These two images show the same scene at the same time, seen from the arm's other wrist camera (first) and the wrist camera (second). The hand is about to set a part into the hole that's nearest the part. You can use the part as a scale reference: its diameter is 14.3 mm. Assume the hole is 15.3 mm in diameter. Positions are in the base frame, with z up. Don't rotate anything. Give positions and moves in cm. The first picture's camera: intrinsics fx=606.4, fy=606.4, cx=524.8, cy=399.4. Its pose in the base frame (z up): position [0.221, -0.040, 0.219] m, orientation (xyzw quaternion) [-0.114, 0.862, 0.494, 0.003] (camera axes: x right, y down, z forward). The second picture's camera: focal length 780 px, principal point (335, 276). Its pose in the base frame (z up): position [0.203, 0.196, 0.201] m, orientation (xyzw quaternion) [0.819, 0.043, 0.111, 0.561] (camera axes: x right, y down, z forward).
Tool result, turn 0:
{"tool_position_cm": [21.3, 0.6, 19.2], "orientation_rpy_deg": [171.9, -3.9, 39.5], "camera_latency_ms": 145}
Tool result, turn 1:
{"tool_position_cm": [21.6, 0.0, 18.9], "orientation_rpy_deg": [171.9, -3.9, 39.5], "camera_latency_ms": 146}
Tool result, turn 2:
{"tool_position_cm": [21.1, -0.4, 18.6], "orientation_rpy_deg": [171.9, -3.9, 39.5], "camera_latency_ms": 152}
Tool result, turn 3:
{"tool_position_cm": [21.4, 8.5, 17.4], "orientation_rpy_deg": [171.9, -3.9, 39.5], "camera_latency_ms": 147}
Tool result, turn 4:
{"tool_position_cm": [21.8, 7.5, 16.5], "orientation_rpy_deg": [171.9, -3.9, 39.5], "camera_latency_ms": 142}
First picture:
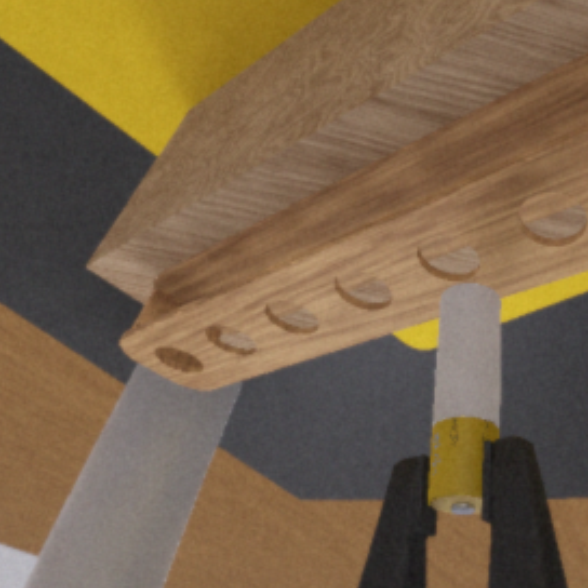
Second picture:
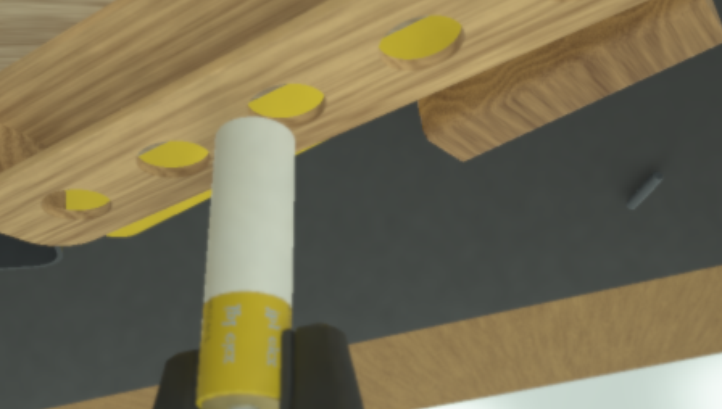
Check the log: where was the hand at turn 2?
[21.1, -0.4, 18.6]

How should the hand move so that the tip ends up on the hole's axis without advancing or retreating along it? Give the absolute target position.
[22.5, 7.2, 16.5]

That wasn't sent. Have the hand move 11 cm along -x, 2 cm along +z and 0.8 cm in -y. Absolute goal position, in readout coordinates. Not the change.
[10.8, 6.7, 18.5]
